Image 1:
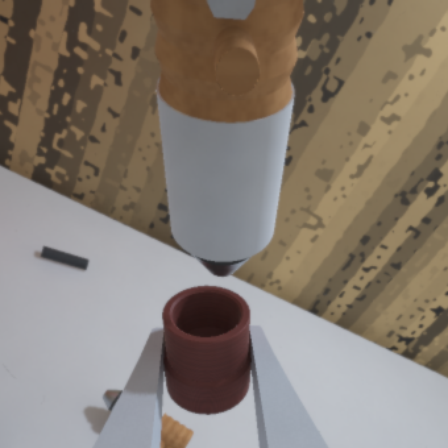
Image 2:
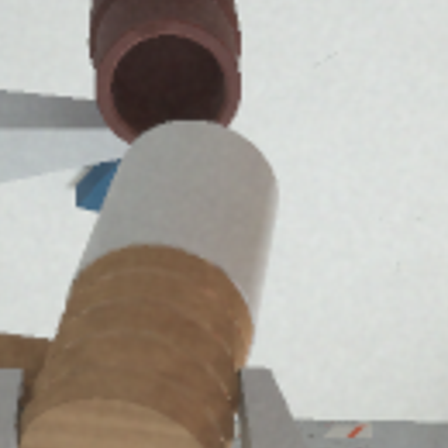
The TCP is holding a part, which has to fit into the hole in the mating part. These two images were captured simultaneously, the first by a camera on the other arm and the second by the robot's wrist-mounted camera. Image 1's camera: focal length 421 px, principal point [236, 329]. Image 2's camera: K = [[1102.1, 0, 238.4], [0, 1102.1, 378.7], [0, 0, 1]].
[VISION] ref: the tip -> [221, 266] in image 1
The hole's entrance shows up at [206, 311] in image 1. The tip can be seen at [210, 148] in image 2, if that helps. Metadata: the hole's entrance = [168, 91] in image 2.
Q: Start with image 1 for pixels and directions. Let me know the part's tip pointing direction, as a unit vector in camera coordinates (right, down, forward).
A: [-0.04, 0.58, 0.82]
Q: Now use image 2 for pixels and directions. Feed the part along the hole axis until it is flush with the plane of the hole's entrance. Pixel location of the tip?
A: [207, 117]
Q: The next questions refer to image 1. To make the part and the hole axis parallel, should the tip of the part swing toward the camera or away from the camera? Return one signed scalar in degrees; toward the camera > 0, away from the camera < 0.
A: 12
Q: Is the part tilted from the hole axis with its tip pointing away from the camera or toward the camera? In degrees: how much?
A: Away, 12 degrees
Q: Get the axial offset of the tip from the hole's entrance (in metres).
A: 0.012 m
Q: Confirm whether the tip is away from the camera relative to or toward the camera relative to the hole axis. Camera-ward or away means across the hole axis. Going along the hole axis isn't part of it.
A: Away
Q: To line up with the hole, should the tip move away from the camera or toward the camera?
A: Toward
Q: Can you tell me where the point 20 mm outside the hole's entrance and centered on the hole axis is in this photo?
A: [205, 258]
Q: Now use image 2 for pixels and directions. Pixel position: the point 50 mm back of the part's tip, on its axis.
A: [164, 308]
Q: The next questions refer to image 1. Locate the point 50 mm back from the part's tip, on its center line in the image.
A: [225, 104]
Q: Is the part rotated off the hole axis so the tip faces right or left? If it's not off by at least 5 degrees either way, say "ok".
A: ok
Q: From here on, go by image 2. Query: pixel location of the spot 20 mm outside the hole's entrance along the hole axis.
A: [172, 144]
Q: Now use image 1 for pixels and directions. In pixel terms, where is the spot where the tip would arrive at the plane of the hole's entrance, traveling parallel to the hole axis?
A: [221, 296]
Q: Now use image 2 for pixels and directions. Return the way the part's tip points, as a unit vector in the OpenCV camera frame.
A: [0.12, -0.65, 0.75]
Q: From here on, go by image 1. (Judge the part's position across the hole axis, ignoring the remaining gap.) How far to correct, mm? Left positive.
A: 5 mm
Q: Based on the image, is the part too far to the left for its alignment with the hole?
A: No
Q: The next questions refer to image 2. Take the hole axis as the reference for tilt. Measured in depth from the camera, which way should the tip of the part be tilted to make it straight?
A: Toward the camera
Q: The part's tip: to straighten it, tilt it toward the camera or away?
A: Toward, by 2°.
